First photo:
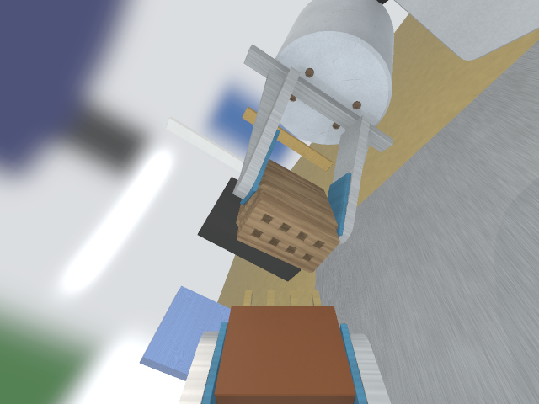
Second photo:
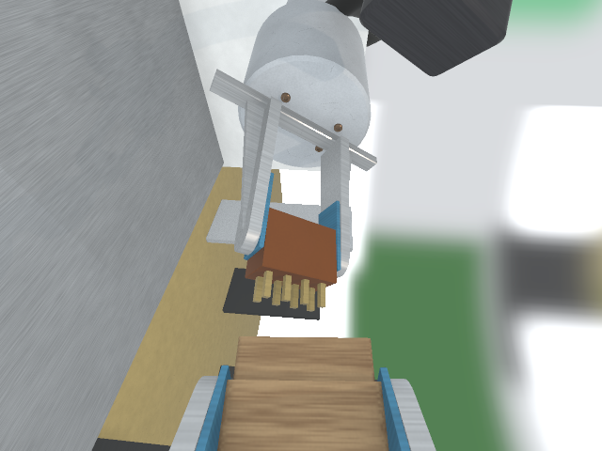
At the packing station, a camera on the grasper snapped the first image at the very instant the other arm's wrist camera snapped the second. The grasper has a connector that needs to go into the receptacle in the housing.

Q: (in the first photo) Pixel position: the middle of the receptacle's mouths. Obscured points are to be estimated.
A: (288, 239)
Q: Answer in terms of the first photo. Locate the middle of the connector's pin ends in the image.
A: (281, 300)
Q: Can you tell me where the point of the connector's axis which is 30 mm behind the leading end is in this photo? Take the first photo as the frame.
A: (284, 393)
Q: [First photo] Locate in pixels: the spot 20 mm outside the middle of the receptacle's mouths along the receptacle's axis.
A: (291, 278)
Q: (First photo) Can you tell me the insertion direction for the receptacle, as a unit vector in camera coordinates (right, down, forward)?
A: [0.01, -0.48, 0.88]
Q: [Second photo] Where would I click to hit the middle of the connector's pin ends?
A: (290, 304)
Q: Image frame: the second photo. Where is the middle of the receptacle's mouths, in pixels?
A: (304, 342)
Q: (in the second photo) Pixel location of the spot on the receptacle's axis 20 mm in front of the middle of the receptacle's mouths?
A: (305, 279)
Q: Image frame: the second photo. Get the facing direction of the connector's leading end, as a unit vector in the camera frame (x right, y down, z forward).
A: [-0.03, 0.86, -0.50]
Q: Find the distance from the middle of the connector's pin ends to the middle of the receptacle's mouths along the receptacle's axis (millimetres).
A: 15.5 mm
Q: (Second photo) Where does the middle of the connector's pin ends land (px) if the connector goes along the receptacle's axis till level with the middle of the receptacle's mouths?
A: (288, 348)
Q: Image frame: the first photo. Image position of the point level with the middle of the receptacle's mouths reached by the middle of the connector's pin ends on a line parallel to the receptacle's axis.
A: (281, 269)
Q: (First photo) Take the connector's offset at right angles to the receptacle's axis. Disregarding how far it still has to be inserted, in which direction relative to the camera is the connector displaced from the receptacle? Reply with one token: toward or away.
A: away
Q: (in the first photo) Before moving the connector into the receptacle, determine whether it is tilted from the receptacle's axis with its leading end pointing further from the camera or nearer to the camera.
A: Further
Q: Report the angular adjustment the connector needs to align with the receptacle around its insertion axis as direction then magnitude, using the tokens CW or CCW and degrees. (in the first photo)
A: CW 32
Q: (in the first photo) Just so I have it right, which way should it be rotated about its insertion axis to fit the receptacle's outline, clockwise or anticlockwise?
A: Clockwise
